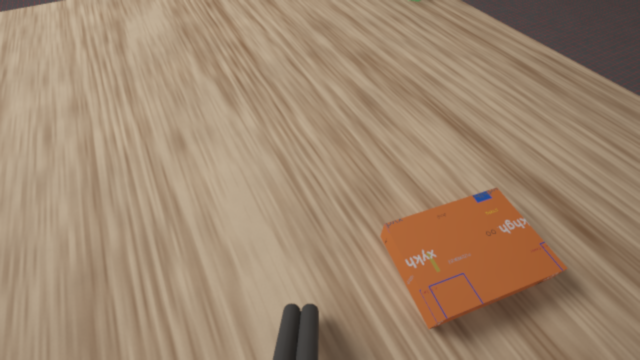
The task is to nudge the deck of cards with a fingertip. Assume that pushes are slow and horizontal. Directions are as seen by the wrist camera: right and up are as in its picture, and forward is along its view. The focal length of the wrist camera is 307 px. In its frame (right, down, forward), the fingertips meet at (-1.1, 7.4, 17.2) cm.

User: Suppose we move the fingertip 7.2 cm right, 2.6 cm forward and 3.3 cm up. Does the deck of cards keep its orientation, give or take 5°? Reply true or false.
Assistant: false
